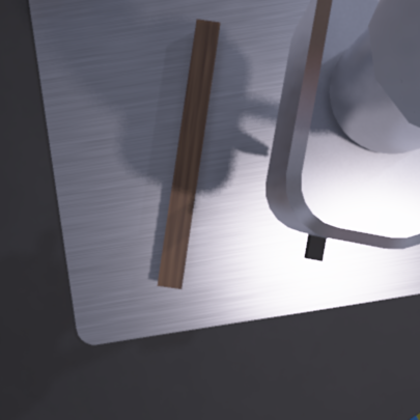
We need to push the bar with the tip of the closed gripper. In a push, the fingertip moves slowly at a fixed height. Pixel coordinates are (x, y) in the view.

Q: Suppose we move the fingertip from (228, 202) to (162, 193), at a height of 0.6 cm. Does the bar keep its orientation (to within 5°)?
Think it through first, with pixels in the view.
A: In the view, it goes mostly left.
The center of mass is at (189, 154).
The push's line passes below the center of mass.
Pushing left, below the center of mass, turns it clockwise.
Answer: No.
